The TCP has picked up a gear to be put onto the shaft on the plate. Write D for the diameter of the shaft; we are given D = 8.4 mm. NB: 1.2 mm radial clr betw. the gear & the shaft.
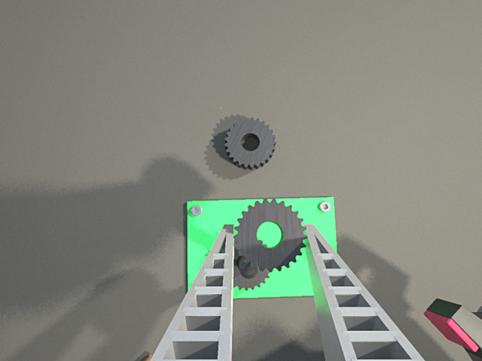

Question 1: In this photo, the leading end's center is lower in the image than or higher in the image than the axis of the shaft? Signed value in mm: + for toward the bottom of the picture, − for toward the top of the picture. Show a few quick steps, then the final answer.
Leading end at [268, 234], shaft at [248, 270]
Gap along the axis ≈ 10.2 mm
Pushed straight on, it lands at [266, 234]
Its miss has a component of 35.9 px toward the top of the picture
Scale that way ≈ 2.21 px/mm
Offset = 35.9 / 2.21 = 16.2 mm
=> -16.2
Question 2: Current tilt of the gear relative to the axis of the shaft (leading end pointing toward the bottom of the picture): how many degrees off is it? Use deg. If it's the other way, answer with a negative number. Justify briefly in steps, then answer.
Leading end at [268, 234]
10 mm back along its center line: [270, 234]
If it were straight, that would be at [270, 235]
The difference has a component of 0.3 px toward the top of the picture
At about 2.49 px/mm, that's 0.3 / 2.49 = 0.1 mm
Its back end leans asin(0.1 / 10) = 1° that way, so its leading end points toward the bottom of the picture
=> +1
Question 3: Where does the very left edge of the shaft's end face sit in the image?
[243, 270]
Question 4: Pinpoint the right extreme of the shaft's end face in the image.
[253, 270]
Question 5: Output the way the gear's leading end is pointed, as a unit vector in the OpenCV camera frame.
[0.00, 0.14, 0.99]
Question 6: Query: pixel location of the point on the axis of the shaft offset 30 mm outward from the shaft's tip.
[252, 279]
